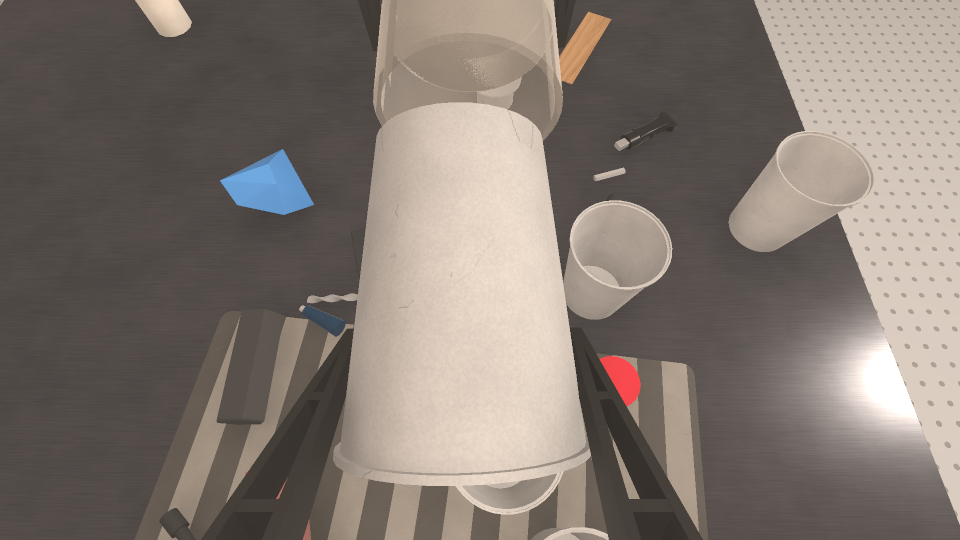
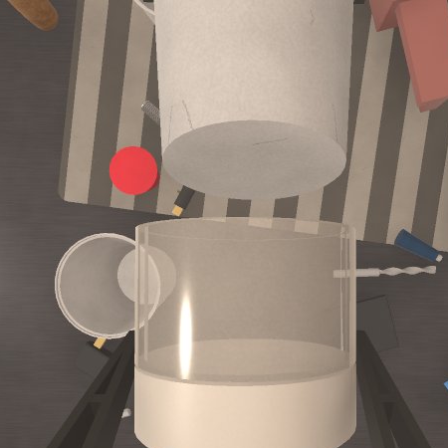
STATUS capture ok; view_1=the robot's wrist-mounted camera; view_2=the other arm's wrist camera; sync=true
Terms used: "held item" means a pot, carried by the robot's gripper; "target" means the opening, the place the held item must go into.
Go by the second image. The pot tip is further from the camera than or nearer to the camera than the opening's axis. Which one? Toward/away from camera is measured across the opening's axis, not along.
Nearer
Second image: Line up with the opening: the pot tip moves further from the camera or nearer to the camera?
Further
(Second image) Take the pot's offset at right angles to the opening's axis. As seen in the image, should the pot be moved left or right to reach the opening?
Left
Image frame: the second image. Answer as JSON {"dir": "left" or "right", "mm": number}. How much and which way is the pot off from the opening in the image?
{"dir": "right", "mm": 2.3}
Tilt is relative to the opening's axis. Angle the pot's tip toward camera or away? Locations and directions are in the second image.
away
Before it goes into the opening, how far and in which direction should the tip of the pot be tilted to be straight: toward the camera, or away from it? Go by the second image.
10° away from the camera
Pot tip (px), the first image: (460, 147)
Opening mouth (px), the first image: (468, 112)
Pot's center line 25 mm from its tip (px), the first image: (461, 223)
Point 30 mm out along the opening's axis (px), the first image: (468, 189)
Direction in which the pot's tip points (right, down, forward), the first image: [-0.02, -0.98, 0.17]
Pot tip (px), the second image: (254, 168)
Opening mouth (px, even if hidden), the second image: (246, 231)
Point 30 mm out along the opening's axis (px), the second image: (246, 130)
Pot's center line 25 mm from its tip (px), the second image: (254, 89)
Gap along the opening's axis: 17.6 mm
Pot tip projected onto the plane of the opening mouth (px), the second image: (254, 229)
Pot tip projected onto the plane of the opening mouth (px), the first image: (460, 102)
